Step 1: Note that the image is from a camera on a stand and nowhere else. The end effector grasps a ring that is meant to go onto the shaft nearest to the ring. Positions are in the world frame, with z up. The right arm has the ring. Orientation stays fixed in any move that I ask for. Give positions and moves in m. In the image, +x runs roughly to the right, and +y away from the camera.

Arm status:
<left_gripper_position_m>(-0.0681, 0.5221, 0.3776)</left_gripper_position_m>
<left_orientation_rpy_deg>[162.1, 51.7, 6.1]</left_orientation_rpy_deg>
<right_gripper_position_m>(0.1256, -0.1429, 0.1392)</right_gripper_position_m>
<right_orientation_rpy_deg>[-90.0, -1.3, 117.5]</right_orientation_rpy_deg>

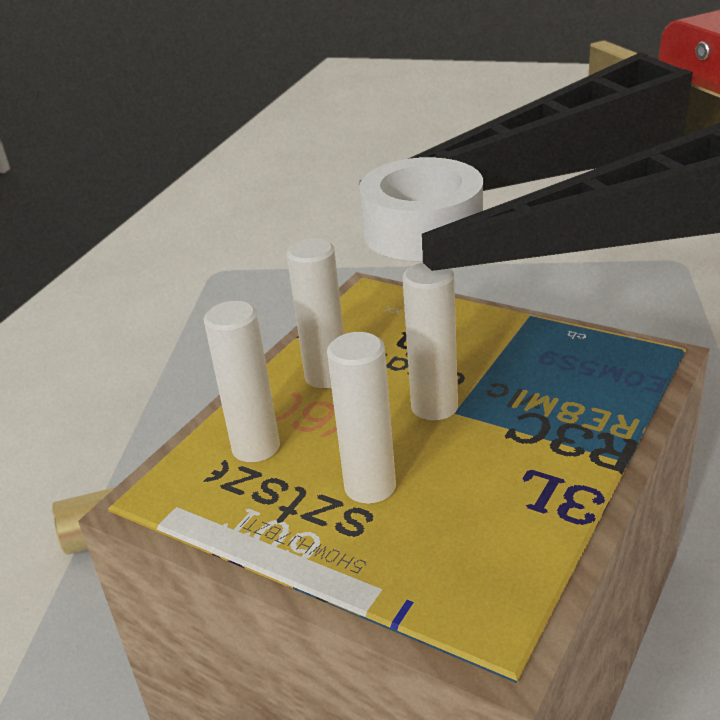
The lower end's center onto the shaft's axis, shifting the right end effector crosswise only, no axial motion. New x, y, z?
(0.1264, -0.1430, 0.1392)

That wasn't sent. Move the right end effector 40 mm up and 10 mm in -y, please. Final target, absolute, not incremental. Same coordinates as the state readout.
(0.1256, -0.1529, 0.1792)
